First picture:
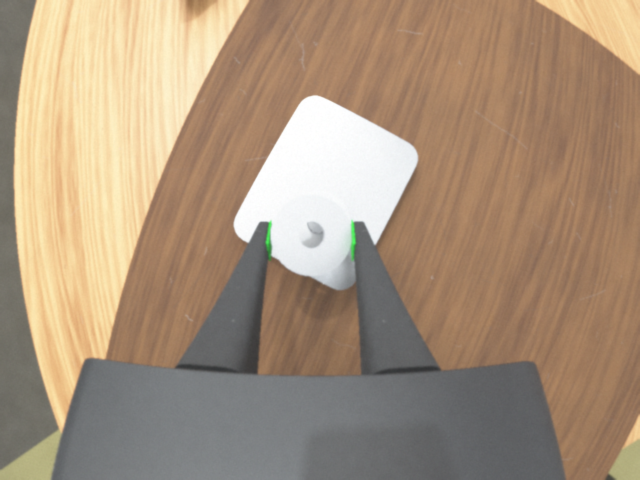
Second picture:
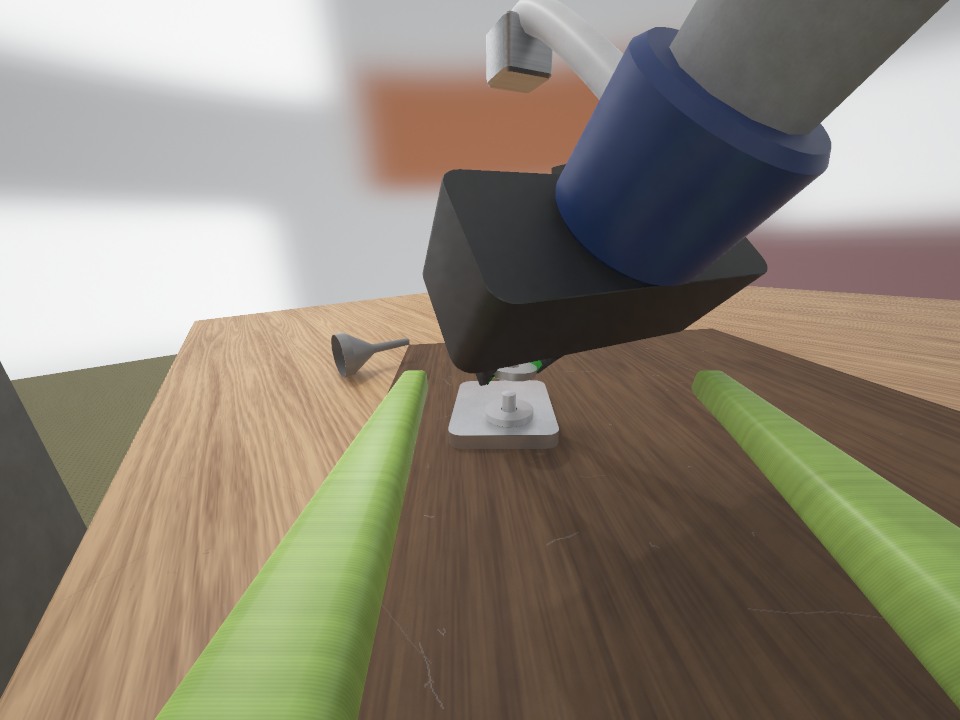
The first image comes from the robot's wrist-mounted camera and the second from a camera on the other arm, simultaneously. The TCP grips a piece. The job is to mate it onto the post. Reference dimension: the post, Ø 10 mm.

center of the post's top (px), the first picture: (317, 222)
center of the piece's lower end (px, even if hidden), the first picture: (310, 235)
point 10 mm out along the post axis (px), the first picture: (317, 220)
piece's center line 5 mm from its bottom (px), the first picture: (311, 235)
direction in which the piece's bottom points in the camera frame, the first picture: [-0.13, 0.01, 0.99]
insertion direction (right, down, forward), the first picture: [0.00, 0.01, 1.00]
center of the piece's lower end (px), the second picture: (509, 372)
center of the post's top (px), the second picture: (508, 393)
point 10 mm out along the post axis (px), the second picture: (508, 380)
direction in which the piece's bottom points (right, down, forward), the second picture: [-0.08, 0.96, 0.27]
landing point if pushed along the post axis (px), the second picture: (510, 397)
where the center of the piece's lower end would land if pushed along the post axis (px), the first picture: (311, 236)

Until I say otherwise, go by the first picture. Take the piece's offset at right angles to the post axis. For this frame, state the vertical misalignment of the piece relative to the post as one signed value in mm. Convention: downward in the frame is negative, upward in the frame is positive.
-7 mm

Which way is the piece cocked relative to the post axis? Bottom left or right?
left

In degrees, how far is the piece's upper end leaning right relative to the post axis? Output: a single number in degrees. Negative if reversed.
7

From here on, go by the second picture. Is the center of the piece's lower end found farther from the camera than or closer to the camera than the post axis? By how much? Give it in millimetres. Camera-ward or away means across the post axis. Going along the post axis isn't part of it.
8 mm closer

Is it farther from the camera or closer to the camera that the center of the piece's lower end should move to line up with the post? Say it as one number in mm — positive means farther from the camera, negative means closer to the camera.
8
